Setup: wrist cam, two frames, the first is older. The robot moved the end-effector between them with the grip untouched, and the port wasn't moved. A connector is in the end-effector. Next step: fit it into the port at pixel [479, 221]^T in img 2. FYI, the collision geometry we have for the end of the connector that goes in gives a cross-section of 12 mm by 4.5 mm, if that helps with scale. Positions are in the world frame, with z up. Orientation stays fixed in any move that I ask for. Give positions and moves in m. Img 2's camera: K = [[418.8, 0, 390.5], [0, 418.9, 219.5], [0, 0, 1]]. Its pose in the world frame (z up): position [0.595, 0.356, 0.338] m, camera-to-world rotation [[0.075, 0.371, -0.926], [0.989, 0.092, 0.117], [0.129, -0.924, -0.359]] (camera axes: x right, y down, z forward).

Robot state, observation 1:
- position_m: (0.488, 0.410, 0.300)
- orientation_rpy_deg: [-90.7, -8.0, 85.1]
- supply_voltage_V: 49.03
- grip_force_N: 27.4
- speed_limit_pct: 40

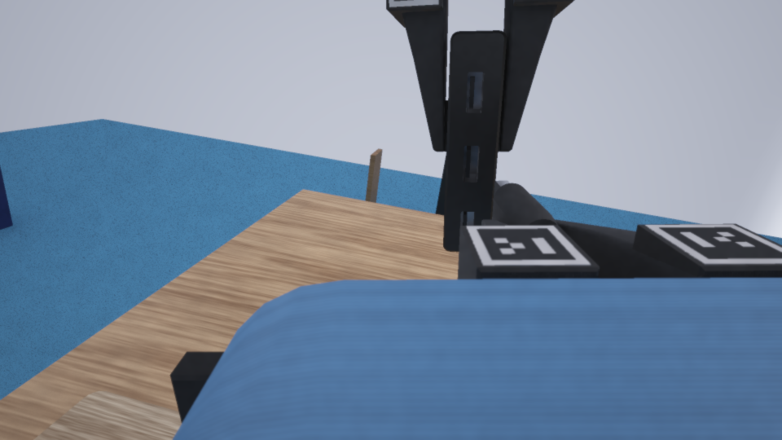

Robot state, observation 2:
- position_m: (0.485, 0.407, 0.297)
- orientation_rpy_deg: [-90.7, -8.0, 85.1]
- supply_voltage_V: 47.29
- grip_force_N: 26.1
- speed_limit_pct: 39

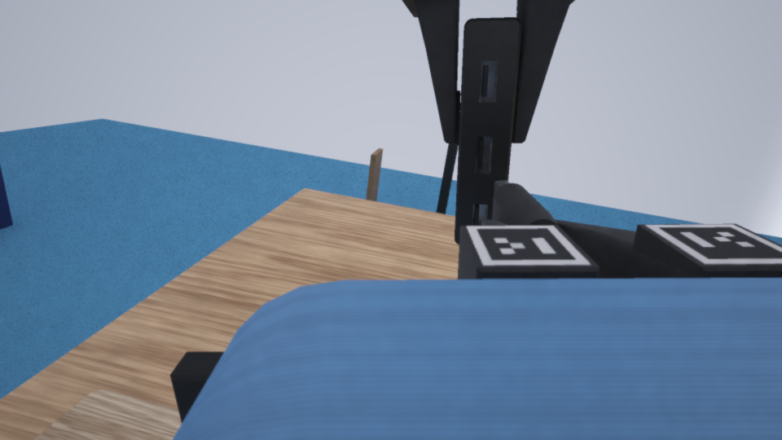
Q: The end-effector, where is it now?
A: (0.485, 0.407, 0.297)
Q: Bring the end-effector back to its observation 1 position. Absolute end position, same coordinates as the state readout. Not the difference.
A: (0.488, 0.410, 0.300)
